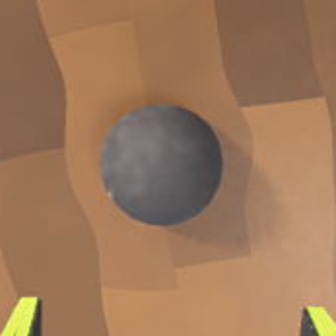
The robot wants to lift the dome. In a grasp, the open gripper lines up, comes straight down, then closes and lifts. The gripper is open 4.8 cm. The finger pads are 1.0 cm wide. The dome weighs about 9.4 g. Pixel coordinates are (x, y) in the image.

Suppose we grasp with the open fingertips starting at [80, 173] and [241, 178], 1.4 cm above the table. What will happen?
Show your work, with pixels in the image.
Way in: clear.
The fingers overlap it by 0.6 cm from their tips.
They meet a corner or a slope.
That's too steep for friction to hold.
Answer: It slips out of the fingers as they lift.
